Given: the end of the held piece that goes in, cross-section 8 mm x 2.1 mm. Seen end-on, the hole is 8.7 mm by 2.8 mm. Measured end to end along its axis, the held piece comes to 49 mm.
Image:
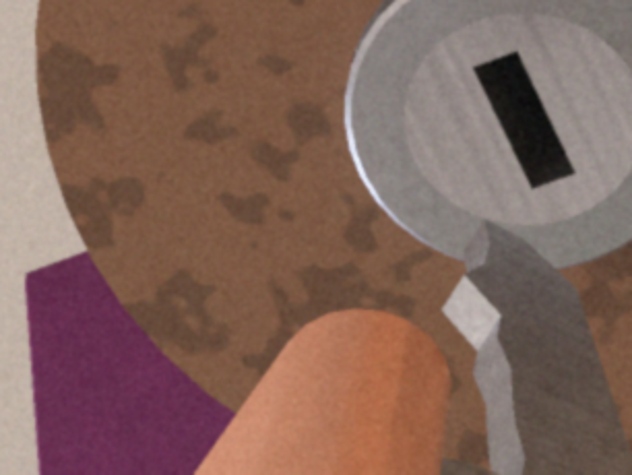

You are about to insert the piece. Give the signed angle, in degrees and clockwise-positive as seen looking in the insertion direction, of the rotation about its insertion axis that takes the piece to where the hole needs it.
+34°
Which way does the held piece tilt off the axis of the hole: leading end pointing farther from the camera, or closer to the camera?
Farther
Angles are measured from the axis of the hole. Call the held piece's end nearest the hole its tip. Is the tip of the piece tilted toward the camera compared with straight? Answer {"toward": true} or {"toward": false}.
{"toward": false}
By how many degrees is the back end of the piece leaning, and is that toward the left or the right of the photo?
10°, toward the right.
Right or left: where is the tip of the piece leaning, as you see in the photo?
left
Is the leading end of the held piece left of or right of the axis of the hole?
Left
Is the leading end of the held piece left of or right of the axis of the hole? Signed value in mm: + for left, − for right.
+1.0
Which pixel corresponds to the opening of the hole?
(524, 120)
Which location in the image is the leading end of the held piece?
(492, 244)
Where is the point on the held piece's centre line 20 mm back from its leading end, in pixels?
(551, 464)
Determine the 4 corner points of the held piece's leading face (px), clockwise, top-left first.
(484, 218), (522, 238), (501, 270), (463, 251)
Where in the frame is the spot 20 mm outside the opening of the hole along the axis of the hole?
(504, 325)
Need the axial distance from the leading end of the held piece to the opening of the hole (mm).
13.4 mm
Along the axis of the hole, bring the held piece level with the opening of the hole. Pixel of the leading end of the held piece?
(507, 116)
